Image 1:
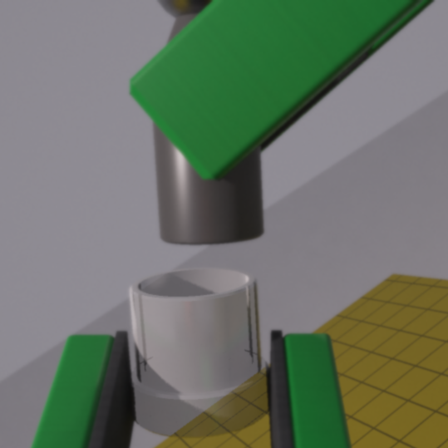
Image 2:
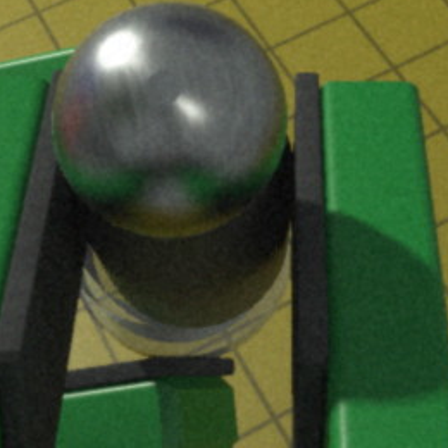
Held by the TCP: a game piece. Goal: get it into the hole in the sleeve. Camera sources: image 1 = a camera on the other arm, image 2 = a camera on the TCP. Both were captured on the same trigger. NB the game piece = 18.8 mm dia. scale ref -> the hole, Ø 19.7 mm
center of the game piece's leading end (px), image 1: [212, 237]
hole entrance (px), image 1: [193, 281]
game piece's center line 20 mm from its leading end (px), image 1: [206, 125]
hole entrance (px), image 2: [164, 213]
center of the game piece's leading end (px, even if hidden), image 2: [194, 232]
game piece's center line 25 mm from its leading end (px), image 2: [183, 179]
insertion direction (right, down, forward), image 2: [0.00, 0.36, 0.93]
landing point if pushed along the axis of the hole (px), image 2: [200, 244]
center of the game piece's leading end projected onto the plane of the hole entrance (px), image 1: [214, 276]
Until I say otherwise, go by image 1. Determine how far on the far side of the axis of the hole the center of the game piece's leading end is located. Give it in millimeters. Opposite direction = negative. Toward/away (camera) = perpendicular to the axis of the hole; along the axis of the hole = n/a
3.2
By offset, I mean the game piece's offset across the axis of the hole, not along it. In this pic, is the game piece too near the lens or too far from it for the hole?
Too far
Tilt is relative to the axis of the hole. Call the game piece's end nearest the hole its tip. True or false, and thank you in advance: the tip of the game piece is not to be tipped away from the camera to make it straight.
False
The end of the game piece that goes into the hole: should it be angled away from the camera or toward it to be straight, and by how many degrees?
Away from the camera, 3°
